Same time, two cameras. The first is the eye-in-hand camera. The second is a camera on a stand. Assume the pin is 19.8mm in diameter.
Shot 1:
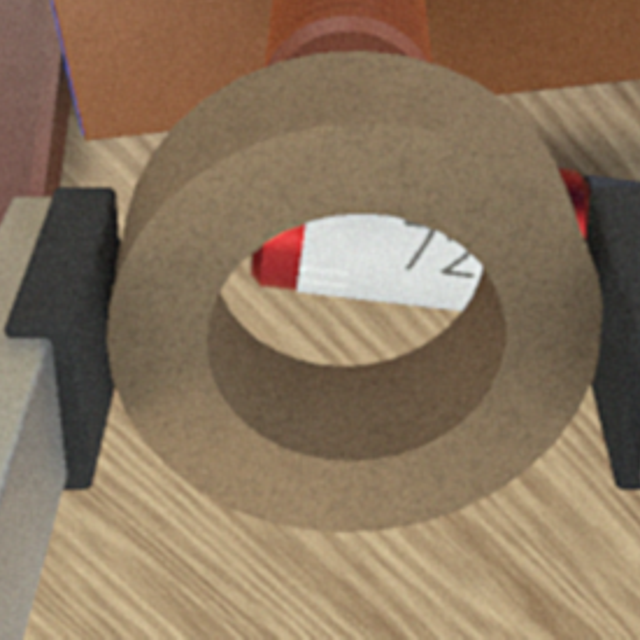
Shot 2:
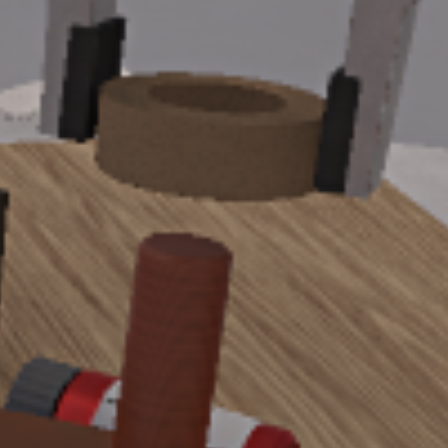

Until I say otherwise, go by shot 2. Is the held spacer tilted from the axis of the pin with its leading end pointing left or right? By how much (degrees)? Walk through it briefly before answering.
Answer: Leading end at [210, 171]
10 mm back along its center line: [214, 124]
If it were straight, that would be at [217, 124]
The difference has a component of 2.3 px left
At about 4.83 px/mm, that's 2.3 / 4.83 = 0.5 mm
Its tail end leans asin(0.5 / 10) = 3° that way, so its leading end points right
Final answer: right, 3°
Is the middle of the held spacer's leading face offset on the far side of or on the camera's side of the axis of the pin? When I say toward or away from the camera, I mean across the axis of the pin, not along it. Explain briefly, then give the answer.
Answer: Shot 2: leading end at [210, 171], pin at [186, 245]
Shot 1: leading end at [349, 254], pin at [348, 101]
Let g be the gap along the axis, d the offset away from shot 2's camera, and s the offset to the right in shot 2
s ≈ 2.9 mm
In shot 2 it looks 15.9 mm out along the axis: 0.96 g + 0.29 d = 15.9
In shot 1 it looks 16.5 mm out along the axis: 0.45 g + 0.86 d + 0.23 s = 16.5
Solving: g = 13.1 mm, d = 11.6 mm
Final answer: far side
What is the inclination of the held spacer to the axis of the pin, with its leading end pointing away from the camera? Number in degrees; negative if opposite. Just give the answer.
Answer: -1
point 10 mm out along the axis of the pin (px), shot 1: [348, 144]
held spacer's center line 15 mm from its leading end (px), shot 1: [356, 338]
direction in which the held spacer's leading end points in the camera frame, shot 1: [-0.05, -0.44, 0.90]
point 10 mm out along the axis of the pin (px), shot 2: [192, 198]
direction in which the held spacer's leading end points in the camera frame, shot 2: [-0.08, 0.97, 0.22]
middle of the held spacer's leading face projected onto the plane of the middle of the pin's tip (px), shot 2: [202, 231]
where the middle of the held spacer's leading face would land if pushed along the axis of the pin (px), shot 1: [349, 192]
